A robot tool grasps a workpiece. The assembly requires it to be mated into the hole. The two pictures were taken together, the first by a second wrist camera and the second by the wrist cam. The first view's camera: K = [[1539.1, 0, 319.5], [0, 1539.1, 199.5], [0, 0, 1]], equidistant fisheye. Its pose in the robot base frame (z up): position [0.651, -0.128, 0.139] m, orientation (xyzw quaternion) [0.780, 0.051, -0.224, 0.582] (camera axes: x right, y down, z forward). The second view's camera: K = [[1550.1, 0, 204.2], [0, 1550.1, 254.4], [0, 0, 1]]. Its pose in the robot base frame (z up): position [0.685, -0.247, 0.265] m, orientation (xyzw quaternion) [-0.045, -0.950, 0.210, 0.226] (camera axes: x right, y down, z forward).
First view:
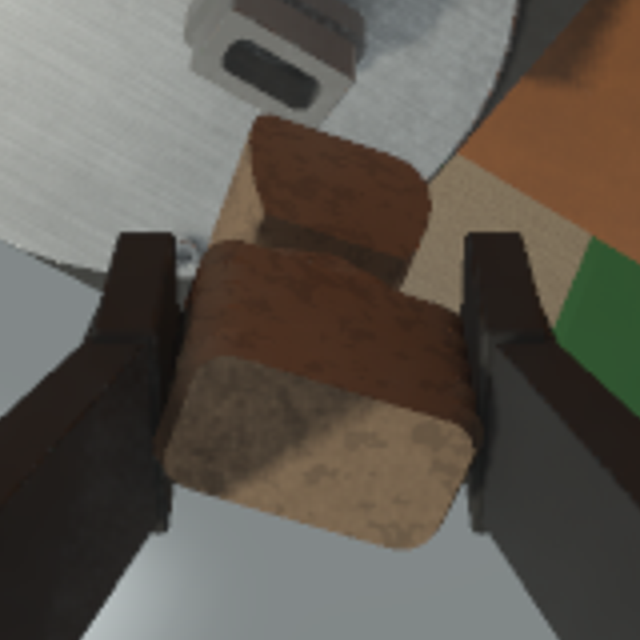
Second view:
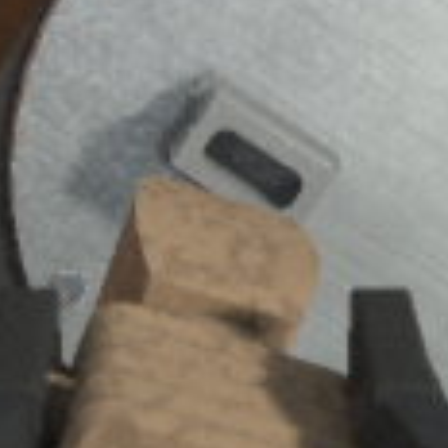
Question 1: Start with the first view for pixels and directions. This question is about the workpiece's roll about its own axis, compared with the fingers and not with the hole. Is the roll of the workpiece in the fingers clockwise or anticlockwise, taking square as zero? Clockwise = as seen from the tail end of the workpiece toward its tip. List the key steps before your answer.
Across its tip, its midline runs from (278, 131) to (358, 158)
Square in the fingers, that would run from (276, 145) to (361, 145)
So it's rolled about 20° clockwise
Answer: clockwise
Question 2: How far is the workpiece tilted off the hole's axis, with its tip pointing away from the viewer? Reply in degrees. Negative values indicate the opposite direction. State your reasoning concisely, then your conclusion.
If it were straight, the workpiece would be seen about 33° from end-on
It's seen about 22° from end-on
Its tail end leans 33 - 22 = 11° toward the viewer, so its tip points away from the viewer
Answer: 11
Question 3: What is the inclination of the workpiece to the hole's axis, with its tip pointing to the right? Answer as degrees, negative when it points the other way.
0
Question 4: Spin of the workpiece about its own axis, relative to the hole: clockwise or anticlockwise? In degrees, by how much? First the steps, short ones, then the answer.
Across its tip, its midline runs from (278, 131) to (358, 158)
Matched to the hole, that would run from (283, 123) to (354, 167)
So it's rolled about 14° anticlockwise
Answer: anticlockwise, 14°
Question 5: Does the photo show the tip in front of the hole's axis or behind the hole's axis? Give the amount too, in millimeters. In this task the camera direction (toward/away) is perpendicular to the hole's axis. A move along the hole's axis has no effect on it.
in front, 1.9 mm
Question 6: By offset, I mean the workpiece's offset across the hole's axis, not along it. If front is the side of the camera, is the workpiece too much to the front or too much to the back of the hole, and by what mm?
Too much to the front, 1.9 mm.
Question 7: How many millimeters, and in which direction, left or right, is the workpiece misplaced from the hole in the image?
8.1 mm, right
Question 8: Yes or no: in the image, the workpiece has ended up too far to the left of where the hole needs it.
No
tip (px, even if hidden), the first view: (318, 145)
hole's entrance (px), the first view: (271, 75)
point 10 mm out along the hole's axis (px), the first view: (268, 107)
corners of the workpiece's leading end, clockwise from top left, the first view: (283, 119), (363, 146), (353, 171), (274, 144)
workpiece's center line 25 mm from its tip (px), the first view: (318, 214)
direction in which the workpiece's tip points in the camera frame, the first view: [0.00, -0.41, 0.91]
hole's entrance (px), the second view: (252, 169)
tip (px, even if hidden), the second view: (205, 205)
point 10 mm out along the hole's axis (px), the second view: (256, 180)
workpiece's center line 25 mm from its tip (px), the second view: (205, 276)
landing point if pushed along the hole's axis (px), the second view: (202, 178)
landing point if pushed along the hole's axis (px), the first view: (321, 68)
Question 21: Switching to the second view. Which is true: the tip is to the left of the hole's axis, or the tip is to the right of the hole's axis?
left
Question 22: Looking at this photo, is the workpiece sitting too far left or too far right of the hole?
It's sitting too far left.
